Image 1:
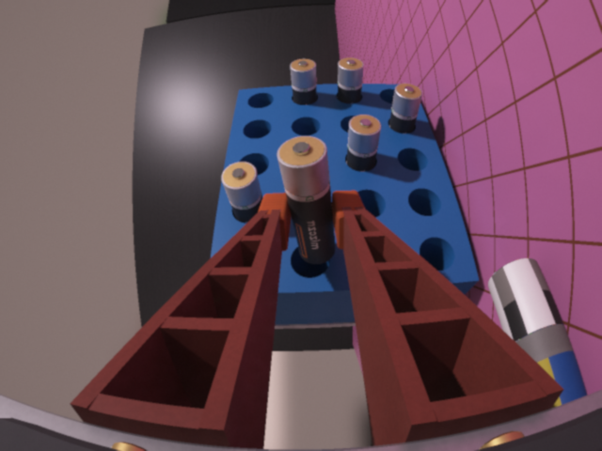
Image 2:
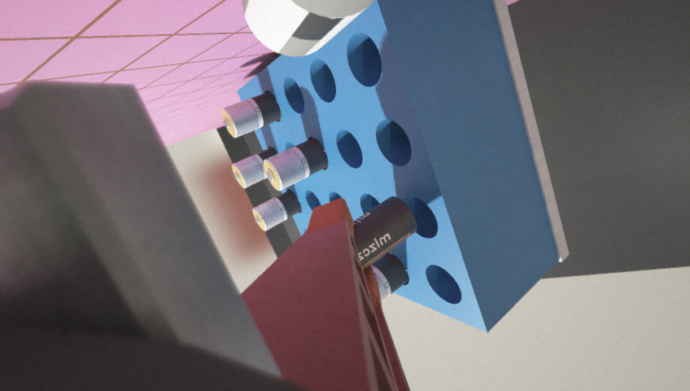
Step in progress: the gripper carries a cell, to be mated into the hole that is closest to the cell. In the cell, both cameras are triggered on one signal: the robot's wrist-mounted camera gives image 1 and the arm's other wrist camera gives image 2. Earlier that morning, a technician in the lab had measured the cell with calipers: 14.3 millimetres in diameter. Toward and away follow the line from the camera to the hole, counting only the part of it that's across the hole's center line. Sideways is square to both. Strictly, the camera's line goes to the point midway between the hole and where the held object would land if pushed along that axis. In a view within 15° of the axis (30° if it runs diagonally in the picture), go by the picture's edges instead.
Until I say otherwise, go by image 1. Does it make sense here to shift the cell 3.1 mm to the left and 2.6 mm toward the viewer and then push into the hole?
Not yet. Swing the cell's rear end 4° to the right and 6° toward the viewer, pivoting on its tip. Then make that move, and push it straight in.
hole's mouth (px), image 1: (310, 259)
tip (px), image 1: (317, 249)
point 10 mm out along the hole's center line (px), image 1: (309, 248)
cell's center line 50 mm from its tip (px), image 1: (301, 150)
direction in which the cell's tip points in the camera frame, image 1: [0.13, 0.62, 0.78]
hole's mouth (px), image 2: (419, 217)
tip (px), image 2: (402, 214)
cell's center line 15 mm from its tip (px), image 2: (367, 238)
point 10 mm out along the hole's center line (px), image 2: (397, 232)
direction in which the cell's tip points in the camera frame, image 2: [0.80, -0.49, 0.33]
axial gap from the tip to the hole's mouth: 3.9 mm
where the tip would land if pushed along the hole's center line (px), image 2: (411, 208)
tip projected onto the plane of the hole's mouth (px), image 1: (317, 253)
